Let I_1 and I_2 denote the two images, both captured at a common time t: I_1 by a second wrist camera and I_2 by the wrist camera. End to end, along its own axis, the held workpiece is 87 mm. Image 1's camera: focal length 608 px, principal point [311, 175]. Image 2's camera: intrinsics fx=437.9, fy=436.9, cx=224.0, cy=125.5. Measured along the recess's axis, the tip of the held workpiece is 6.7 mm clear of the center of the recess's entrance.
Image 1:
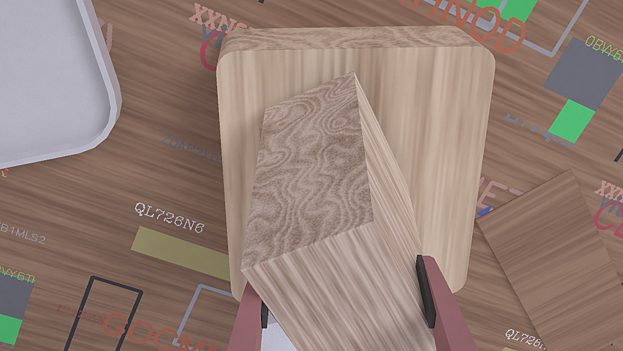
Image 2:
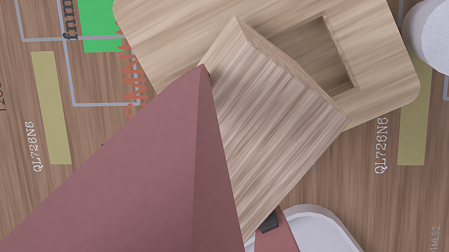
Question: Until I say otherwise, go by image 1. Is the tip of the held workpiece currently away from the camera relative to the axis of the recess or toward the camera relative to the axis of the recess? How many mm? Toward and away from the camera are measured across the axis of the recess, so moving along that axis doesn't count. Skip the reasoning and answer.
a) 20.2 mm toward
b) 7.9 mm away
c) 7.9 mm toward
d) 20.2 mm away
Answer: a
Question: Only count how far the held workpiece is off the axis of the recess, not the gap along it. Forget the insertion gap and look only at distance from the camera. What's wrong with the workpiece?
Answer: Too close to the camera.
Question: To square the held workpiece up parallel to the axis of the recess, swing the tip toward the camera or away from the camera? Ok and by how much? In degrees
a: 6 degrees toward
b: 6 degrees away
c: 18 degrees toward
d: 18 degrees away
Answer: b
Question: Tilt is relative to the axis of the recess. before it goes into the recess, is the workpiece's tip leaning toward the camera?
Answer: yes
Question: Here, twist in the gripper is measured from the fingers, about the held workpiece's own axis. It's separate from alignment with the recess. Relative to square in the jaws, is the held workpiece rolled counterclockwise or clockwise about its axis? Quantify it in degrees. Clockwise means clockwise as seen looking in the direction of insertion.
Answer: 26 degrees counterclockwise
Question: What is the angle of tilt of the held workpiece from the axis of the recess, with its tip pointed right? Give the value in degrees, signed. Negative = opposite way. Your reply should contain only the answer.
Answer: +6
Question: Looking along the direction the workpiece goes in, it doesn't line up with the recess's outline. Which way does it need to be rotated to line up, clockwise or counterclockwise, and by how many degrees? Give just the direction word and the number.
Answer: clockwise 26
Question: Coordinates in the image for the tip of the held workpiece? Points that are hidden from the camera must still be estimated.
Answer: [338, 147]
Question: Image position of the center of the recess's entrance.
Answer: [312, 193]
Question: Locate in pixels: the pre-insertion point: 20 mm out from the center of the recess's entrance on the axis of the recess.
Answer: [316, 219]
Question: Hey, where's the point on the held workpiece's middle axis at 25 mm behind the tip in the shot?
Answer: [341, 184]
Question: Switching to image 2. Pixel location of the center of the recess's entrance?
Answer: [284, 78]
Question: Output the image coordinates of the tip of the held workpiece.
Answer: [230, 84]
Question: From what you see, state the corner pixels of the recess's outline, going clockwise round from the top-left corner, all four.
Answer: [215, 69], [322, 15], [355, 88], [250, 135]
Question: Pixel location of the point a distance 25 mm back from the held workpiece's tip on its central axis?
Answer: [231, 98]
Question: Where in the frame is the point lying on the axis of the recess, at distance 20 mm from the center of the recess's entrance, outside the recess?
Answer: [284, 87]
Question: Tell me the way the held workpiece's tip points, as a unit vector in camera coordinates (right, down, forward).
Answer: [-0.02, -0.32, 0.95]
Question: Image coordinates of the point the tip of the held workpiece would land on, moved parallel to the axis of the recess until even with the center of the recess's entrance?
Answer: [231, 82]
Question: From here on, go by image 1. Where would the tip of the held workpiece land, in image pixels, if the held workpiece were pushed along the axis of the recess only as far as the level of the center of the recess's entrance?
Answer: [336, 140]
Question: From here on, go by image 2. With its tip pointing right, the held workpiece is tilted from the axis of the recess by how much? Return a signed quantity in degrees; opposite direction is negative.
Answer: -8
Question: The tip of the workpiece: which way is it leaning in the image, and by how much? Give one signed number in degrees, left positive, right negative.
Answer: 8°
